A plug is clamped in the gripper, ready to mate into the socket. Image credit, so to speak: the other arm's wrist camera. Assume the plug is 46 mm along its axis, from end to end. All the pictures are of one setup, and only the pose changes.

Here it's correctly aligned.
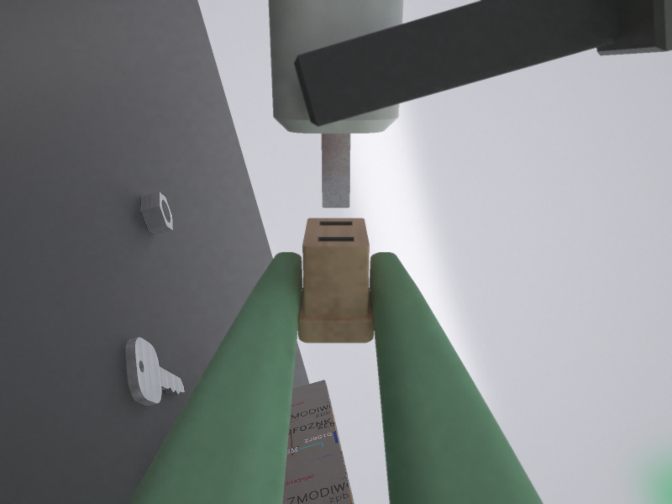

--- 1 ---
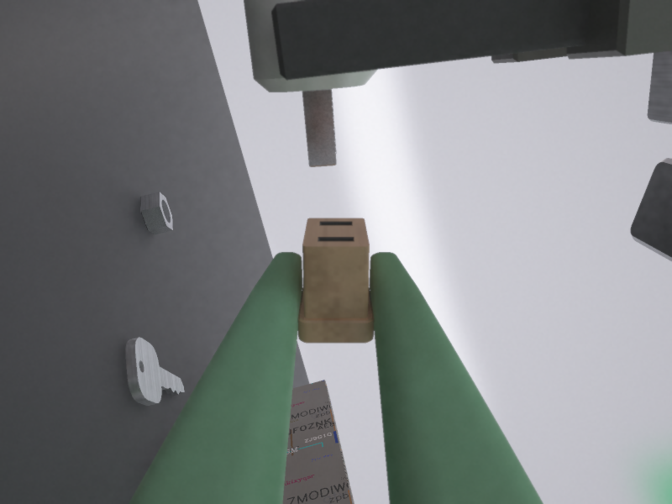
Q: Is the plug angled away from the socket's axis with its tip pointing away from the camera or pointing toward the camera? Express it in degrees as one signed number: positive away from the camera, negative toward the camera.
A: 2
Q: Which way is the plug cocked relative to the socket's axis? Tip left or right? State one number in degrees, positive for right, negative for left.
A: 4
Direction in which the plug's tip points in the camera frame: [0.07, 0.92, 0.38]
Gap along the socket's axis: 16.5 mm

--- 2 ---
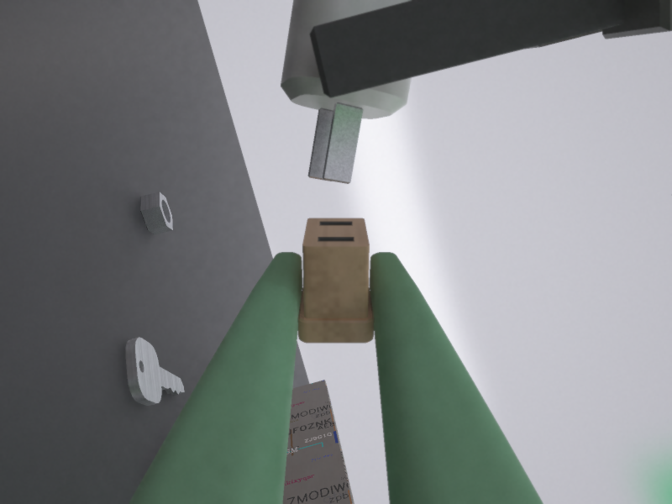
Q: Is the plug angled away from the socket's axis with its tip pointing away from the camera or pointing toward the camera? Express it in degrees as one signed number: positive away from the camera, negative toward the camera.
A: -12
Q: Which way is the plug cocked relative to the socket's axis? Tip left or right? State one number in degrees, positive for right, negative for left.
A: -10
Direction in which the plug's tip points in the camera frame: [-0.17, 0.98, 0.13]
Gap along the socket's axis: 12.4 mm

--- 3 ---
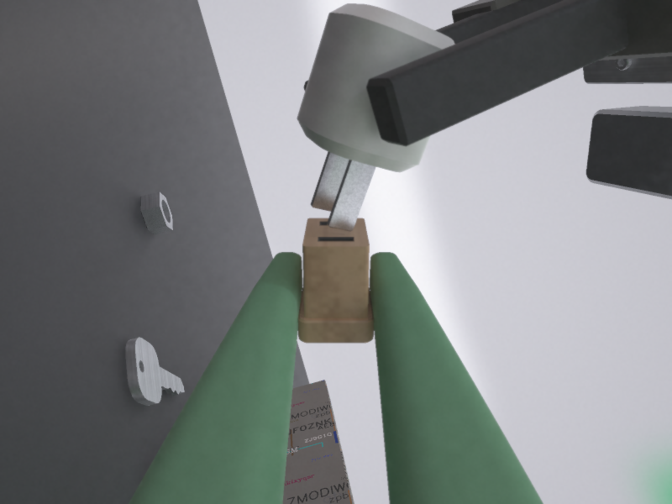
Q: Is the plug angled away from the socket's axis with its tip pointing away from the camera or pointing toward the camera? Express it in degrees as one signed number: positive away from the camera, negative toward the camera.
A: 1
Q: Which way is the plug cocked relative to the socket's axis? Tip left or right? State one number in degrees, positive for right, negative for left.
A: -19
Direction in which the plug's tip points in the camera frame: [-0.32, 0.89, 0.33]
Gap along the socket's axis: 2.8 mm

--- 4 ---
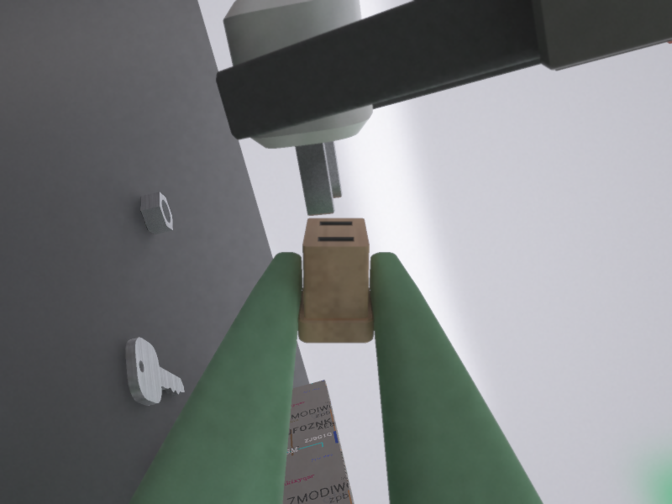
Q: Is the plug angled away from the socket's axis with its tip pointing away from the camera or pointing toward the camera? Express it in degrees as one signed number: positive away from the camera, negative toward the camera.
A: 2
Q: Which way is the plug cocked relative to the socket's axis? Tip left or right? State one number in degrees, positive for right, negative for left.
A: 9
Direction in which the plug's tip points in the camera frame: [0.15, 0.92, 0.37]
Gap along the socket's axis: 5.9 mm
